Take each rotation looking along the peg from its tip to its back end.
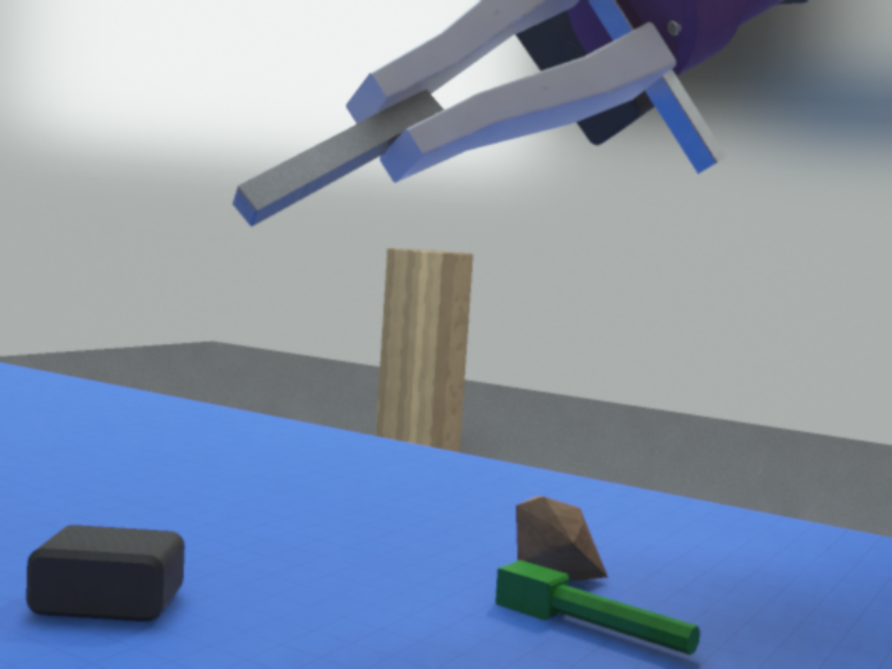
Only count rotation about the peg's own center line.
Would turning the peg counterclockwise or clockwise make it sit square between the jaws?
clockwise
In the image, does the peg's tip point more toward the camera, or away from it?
toward
